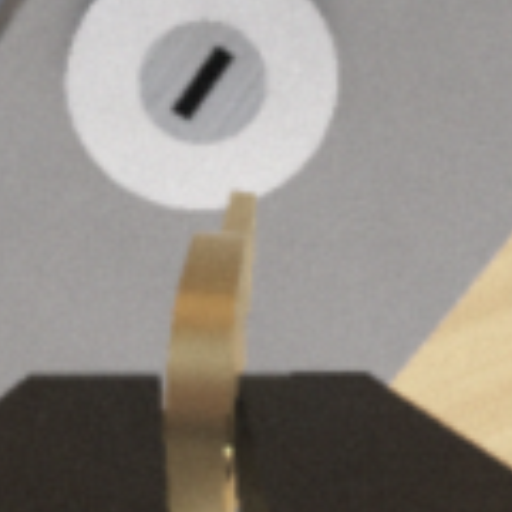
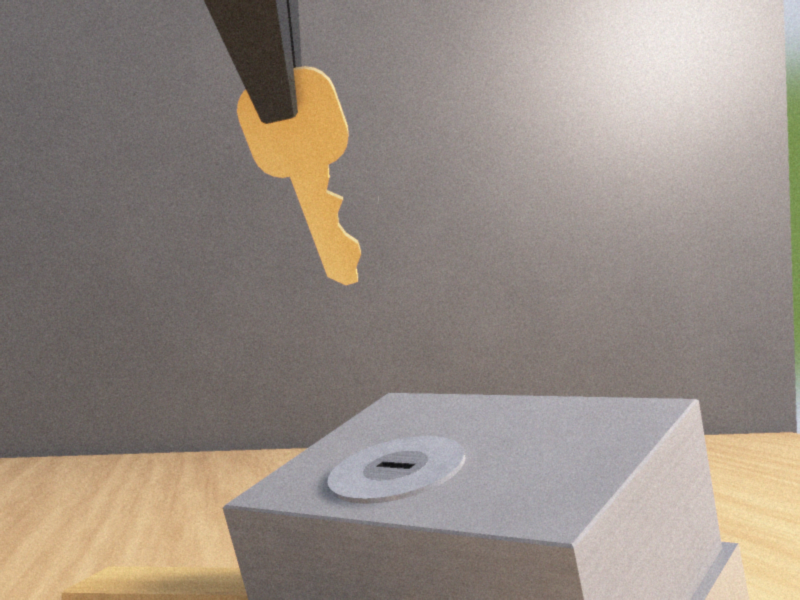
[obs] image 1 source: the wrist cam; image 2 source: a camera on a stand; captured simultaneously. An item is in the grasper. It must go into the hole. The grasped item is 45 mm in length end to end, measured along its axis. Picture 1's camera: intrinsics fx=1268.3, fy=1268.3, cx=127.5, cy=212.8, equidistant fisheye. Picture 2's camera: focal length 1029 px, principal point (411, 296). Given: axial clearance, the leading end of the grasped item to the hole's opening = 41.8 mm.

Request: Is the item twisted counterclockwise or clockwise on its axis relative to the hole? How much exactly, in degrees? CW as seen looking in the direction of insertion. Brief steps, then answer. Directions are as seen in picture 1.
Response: Across its leading end, its midline runs from (230, 231) to (254, 232)
Matched to the hole, that would run from (233, 225) to (252, 238)
So it's rolled about 33° counterclockwise
=> counterclockwise, 33 degrees
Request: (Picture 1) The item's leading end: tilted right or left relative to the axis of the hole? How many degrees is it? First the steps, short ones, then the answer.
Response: Leading end at (242, 231)
30 mm back along its center line: (215, 387)
If it were straight, that would be at (283, 431)
The difference has a component of 58.1 px left
At about 16.83 px/mm, that's 58.1 / 16.83 = 3.5 mm
Its back end leans asin(3.5 / 30) = 7° that way, so its leading end points right
=> right, 7 degrees
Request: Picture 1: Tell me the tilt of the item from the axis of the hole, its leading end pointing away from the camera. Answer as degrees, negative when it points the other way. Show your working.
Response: If it were straight, the item would be seen about 24° from end-on
It's seen about 18° from end-on
Its back end leans 24 - 18 = 6° closer to the camera, so its leading end points farther from the camera
=> 6
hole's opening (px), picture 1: (202, 83)
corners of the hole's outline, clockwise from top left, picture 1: (216, 43), (236, 56), (189, 122), (169, 110)
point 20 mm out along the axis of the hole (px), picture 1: (214, 142)
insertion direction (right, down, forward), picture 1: [0.00, -0.39, 0.92]
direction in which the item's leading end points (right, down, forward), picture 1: [0.14, -0.29, 0.95]
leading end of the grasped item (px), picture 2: (352, 281)
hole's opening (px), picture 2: (395, 465)
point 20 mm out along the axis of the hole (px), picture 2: (375, 380)
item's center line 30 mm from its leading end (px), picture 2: (302, 148)
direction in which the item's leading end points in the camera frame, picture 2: [0.31, 0.88, 0.36]
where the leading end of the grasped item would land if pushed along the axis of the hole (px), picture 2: (395, 463)
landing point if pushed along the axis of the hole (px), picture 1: (211, 82)
